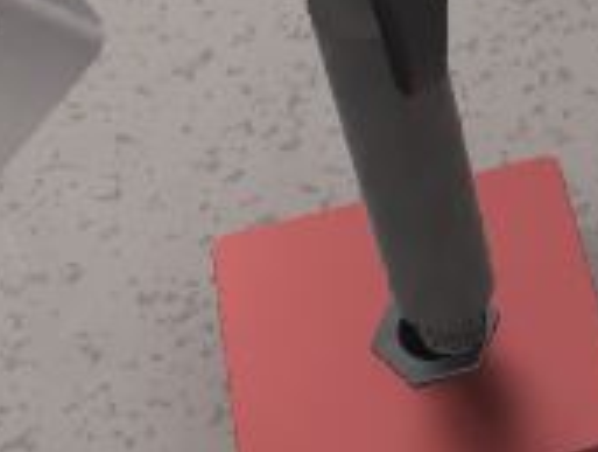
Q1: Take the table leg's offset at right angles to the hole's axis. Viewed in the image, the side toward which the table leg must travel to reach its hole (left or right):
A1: Left

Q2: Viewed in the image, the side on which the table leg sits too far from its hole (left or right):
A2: Right

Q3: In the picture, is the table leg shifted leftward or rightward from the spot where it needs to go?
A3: It's shifted rightward.

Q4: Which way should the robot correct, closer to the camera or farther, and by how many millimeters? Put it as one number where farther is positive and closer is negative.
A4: +5.0 mm
